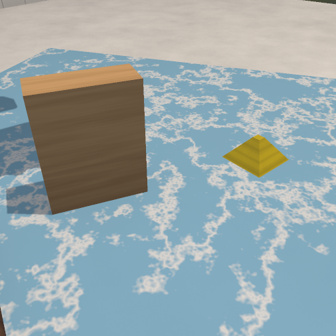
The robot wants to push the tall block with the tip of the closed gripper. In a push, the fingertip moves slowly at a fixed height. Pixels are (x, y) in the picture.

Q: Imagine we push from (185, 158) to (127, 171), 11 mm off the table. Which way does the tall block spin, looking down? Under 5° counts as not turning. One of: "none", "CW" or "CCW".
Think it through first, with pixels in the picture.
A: In the picture, it goes mostly left.
The center of mass is at (90, 140). Projected to the push's height, it's at (95, 176).
The push's line passes through the center of mass.
Pushing left, through the center of mass, slides it with almost no turn.
Answer: none
